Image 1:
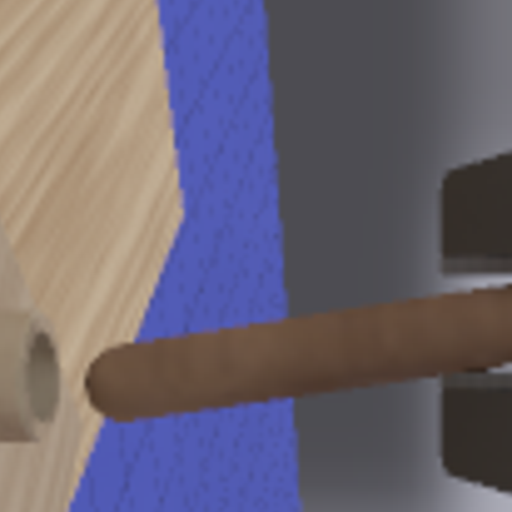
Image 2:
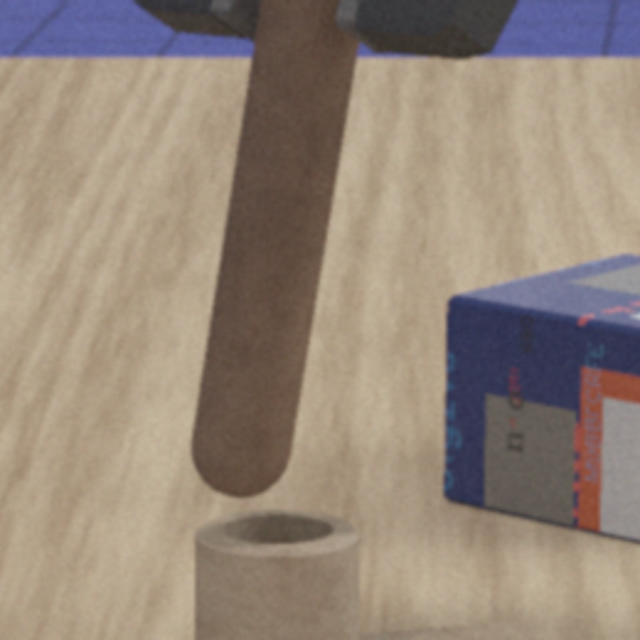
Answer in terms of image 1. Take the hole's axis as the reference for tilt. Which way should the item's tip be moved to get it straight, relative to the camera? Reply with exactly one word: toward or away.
toward
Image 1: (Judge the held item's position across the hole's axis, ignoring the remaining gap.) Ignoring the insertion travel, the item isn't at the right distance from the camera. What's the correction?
Bring it closer to the camera.
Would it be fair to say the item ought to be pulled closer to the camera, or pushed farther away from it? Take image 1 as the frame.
pulled
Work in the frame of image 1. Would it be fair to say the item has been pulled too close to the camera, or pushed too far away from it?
pushed
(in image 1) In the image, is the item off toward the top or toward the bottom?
Bottom
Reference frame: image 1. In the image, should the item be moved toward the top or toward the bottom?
Top
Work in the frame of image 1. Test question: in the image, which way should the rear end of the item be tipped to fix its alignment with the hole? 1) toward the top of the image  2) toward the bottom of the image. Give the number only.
2
